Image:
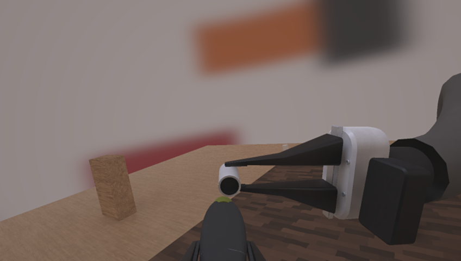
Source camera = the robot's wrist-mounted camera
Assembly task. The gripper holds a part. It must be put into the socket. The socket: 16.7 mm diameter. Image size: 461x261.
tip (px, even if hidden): (223, 203)
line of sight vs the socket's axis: 23°
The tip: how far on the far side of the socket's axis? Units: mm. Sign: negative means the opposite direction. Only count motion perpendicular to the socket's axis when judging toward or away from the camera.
2
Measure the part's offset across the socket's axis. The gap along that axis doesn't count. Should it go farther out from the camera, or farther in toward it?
Farther in toward the camera, 2 mm.
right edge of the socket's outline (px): (239, 185)
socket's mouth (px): (229, 186)
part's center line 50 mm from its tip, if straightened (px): (223, 249)
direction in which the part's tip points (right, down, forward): [-0.03, -0.14, 0.99]
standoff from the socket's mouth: 26 mm
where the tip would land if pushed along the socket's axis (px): (223, 189)
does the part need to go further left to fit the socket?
no
